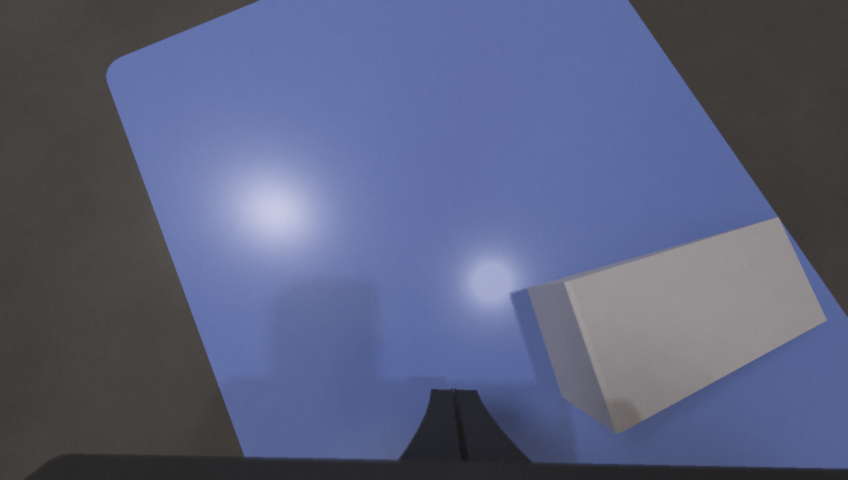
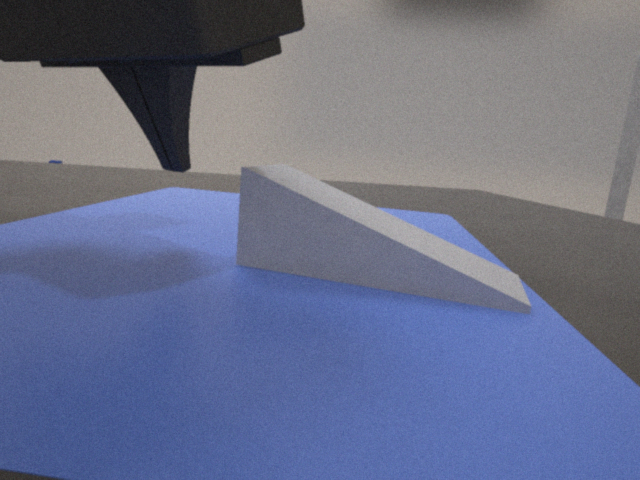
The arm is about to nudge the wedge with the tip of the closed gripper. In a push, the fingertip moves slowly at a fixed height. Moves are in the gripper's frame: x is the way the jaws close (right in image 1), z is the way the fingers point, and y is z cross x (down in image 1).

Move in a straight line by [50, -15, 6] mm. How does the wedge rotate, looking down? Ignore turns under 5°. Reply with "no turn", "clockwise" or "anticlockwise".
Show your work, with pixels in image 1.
The push goes from [453, 395] to [607, 346].
In image 1, it goes mostly right.
The center of mass is at [656, 315]. Projected to the push's height, it's at [697, 317].
The push's line passes through the center of mass.
Pushing right, through the center of mass, slides it with almost no turn.
Answer: no turn
